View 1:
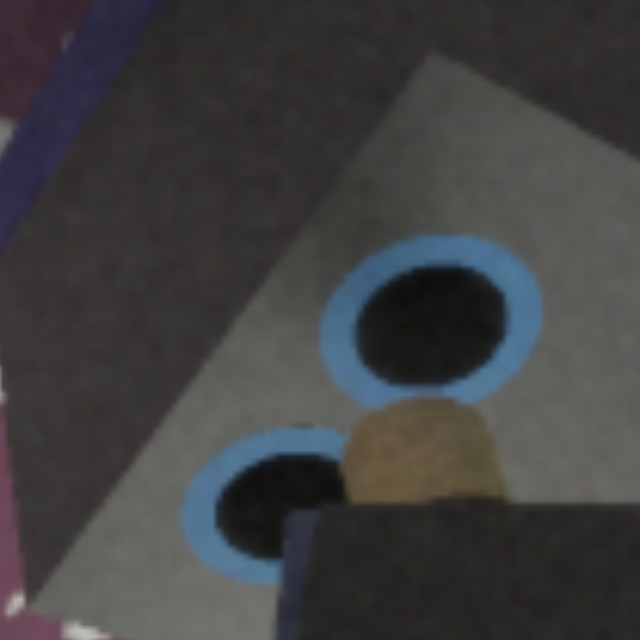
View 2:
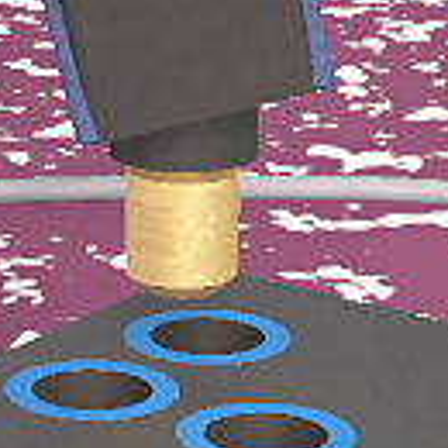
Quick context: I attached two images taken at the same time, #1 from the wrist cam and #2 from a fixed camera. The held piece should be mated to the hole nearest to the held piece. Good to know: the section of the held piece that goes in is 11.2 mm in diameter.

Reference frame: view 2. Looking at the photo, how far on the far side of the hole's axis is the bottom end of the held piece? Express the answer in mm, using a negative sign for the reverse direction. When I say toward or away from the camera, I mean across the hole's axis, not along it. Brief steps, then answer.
View 2: leading end at [180, 286], hole at [207, 336]
View 1: leading end at [412, 438], hole at [431, 327]
Let g be the gap along the axis, d the offset away from view 2's camera, and s the offset to the right in view 2
s ≈ -2.8 mm
In view 2 it looks 4.9 mm out along the axis: 0.95 g + 0.33 d = 4.9
In view 1 it looks 7.2 mm out along the axis: 0.66 g - 0.73 d + 0.2 s = 7.2
Solving: g = 6.7 mm, d = -4.5 mm
Final answer: -4.5
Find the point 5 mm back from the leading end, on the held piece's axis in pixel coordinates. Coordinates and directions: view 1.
[425, 484]
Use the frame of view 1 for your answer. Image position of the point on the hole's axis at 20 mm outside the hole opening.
[490, 513]
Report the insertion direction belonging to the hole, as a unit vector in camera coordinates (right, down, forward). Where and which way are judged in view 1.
[-0.24, -0.74, 0.63]
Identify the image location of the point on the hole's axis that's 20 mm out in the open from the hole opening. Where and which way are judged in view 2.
[212, 147]
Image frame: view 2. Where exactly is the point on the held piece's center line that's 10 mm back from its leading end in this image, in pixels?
[182, 190]
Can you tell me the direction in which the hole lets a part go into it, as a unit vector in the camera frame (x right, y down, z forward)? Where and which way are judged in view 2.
[-0.02, 0.95, 0.31]
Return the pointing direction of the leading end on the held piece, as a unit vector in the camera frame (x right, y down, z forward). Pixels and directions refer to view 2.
[-0.01, 0.95, 0.30]
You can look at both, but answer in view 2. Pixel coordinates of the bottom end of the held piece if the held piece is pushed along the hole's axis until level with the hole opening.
[179, 350]
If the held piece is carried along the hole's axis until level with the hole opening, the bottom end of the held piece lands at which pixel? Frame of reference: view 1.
[394, 378]
